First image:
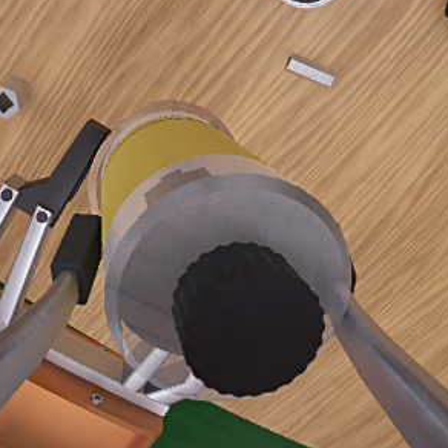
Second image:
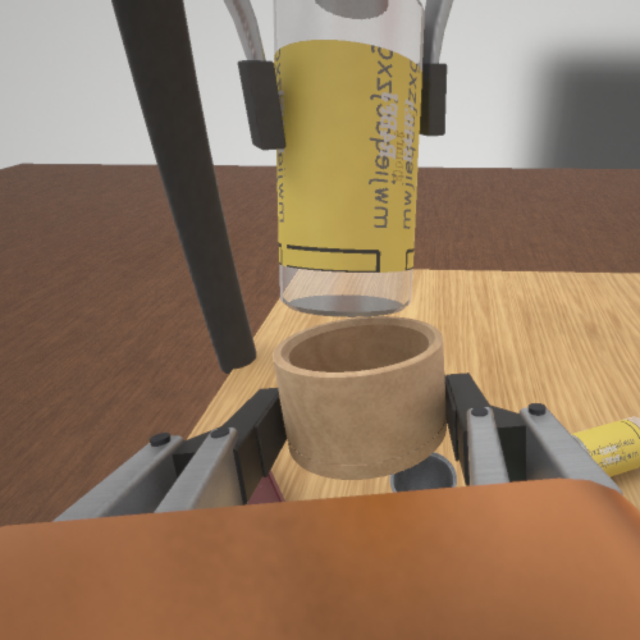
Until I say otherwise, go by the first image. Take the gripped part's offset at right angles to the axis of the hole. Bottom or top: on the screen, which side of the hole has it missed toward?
top
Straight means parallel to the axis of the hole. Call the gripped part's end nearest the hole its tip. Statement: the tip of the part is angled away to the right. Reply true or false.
false
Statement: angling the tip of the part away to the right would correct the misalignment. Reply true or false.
true
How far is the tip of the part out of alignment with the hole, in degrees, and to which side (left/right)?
8 degrees, left
